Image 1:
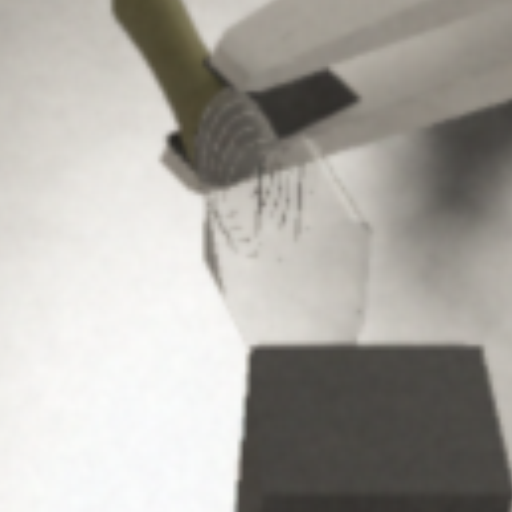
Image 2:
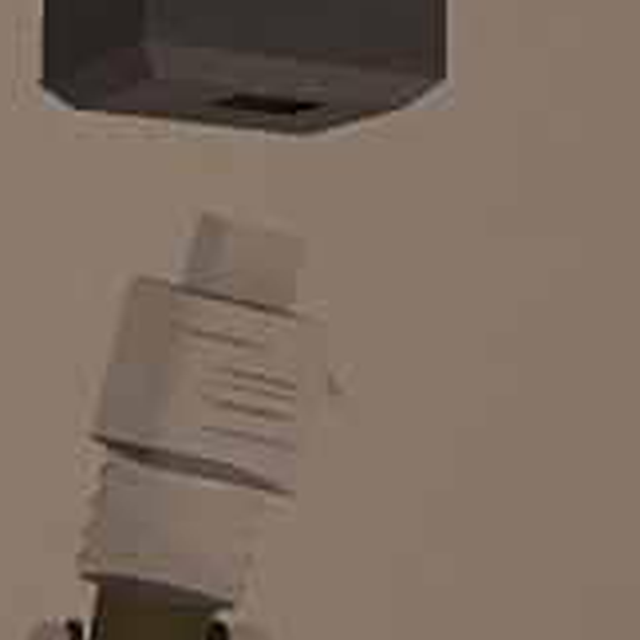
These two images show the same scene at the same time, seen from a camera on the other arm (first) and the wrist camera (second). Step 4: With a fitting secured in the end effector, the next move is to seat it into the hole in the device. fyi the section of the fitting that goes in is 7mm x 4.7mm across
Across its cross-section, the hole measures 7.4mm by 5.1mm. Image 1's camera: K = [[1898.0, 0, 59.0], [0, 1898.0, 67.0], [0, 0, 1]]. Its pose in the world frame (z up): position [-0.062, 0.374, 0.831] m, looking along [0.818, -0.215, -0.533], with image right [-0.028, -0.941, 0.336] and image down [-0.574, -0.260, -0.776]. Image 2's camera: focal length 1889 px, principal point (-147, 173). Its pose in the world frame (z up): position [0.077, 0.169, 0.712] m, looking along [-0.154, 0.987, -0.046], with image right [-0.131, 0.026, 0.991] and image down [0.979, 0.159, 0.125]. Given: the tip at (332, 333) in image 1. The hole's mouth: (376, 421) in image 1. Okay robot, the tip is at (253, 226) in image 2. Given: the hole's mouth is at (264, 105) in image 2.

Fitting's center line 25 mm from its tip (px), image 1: (239, 168)
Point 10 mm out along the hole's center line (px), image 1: (361, 329)
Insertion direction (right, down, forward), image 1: [0.00, 0.64, -0.77]
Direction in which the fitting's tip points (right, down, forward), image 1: [0.23, 0.51, -0.83]
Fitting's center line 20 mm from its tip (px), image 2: (187, 480)
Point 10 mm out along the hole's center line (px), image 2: (262, 236)
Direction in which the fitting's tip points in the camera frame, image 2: [0.25, -0.97, -0.03]
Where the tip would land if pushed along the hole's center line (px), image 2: (255, 111)
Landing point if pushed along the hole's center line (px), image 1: (344, 415)
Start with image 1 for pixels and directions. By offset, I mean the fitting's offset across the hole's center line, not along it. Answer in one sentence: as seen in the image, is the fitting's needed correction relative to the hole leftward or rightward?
Its needed correction is rightward.
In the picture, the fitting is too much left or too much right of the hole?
Too much left
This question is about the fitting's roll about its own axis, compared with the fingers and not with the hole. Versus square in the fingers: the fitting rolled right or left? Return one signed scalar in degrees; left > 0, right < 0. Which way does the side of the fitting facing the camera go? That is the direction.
17
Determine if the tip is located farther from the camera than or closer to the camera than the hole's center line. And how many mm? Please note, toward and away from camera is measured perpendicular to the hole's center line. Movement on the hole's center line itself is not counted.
1 mm closer
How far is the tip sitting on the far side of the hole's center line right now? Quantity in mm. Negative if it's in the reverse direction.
-1
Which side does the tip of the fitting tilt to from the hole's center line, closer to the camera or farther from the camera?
Closer
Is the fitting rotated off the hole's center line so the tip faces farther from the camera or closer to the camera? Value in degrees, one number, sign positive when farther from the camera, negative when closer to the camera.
-5
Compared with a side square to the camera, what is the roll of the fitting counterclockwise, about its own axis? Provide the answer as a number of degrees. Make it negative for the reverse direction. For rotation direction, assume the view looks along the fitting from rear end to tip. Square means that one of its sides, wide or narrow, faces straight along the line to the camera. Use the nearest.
25
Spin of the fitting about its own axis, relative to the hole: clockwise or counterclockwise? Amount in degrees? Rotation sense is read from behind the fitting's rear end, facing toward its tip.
0°
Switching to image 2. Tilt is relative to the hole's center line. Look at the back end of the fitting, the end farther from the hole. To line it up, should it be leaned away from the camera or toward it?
Toward it
